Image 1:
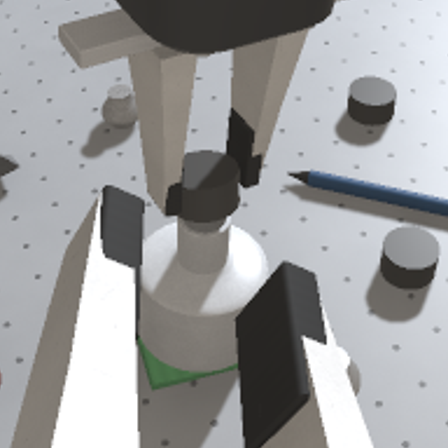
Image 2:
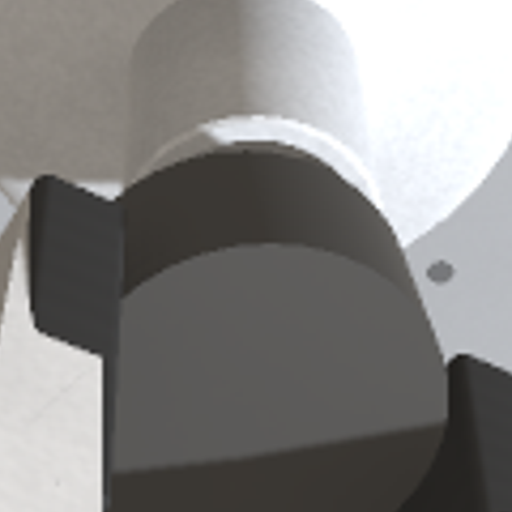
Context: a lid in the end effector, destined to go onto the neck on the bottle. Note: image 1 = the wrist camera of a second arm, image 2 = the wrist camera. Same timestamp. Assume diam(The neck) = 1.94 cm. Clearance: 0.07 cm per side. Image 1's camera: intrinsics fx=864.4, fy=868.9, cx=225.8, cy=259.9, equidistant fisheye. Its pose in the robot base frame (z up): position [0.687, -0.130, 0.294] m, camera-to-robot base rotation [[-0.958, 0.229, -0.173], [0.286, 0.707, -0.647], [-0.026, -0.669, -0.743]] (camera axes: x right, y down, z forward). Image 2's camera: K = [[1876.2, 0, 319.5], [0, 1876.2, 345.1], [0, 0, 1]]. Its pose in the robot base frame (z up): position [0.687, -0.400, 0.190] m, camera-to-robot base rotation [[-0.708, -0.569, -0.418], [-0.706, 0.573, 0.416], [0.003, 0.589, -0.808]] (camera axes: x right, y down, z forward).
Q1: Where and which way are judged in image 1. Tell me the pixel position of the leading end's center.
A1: (204, 202)

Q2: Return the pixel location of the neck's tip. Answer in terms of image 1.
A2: (204, 217)

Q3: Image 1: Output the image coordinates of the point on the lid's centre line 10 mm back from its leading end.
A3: (203, 178)

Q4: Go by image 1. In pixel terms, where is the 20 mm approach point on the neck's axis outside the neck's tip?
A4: (206, 175)

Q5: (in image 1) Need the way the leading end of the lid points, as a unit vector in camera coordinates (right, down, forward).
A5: [0.04, 0.78, 0.62]

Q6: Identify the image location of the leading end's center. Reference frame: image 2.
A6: (236, 309)

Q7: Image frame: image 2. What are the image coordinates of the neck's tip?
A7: (252, 230)

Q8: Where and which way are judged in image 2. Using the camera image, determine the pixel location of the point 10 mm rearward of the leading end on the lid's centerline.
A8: (252, 384)

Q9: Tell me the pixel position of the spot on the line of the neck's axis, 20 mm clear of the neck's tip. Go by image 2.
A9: (263, 409)

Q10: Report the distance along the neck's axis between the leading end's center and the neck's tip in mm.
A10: 9 mm

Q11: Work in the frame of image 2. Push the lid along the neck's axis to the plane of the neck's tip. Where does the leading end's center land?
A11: (233, 237)

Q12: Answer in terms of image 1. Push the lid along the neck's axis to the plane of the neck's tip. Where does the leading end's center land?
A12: (203, 220)

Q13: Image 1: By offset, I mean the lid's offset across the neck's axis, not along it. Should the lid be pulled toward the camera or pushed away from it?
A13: pushed

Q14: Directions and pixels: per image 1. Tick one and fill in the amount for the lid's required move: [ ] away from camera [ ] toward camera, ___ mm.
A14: Away from camera, 2 mm

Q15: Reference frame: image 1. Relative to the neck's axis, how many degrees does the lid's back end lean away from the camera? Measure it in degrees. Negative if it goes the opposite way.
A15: +8

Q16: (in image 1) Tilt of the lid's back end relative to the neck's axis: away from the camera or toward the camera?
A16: Away
